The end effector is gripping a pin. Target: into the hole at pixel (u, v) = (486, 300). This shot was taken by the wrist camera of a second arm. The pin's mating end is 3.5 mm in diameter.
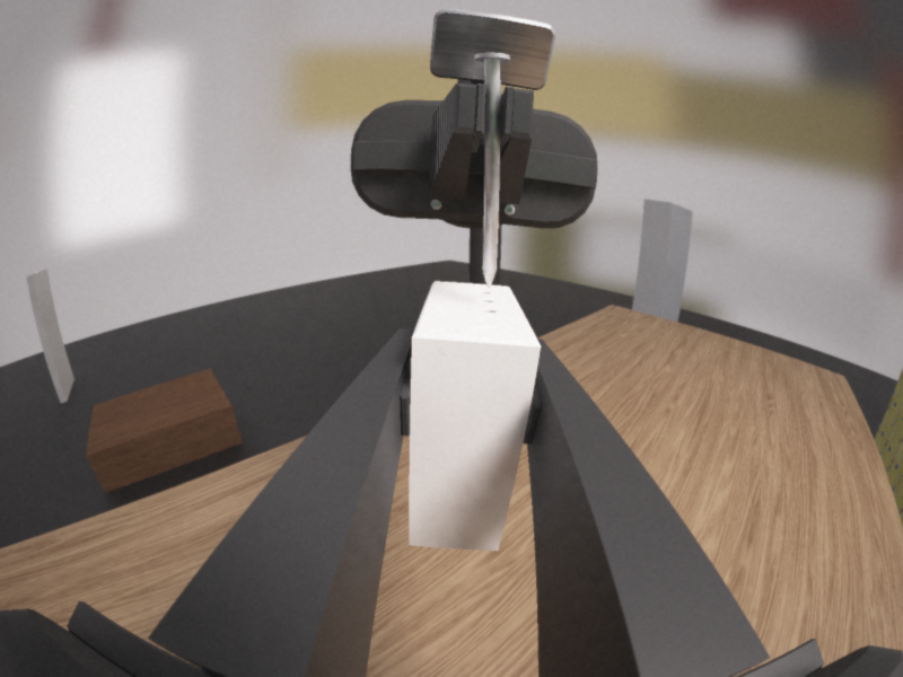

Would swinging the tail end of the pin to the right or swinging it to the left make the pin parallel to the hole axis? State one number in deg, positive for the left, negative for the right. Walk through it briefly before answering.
Leading end at [488, 287]
50 mm back along its center line: [492, 91]
If it were straight, that would be at [502, 100]
The difference has a component of 9.9 px to the left
At about 4.19 px/mm, that's 9.9 / 4.19 = 2.4 mm
Its tail end leans asin(2.4 / 50) = 3° that way, so its leading end points to the right
Answer: -3
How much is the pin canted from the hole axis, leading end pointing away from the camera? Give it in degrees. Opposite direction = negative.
+12
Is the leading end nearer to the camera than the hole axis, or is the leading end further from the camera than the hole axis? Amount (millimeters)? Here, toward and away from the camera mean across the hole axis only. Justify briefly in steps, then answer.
Leading end at [488, 287], hole at [486, 300]
Gap along the axis ≈ 4.6 mm
Pushed straight in, it lands at [487, 304]
Its miss has a component of 3.9 px nearer to the camera
Scale that way ≈ 0.89 px/mm
Offset = 3.9 / 0.89 = 4.4 mm
Answer: 4.4 mm nearer
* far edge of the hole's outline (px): [486, 298]
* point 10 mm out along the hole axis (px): [489, 265]
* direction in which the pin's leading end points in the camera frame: [0.02, 0.84, 0.55]
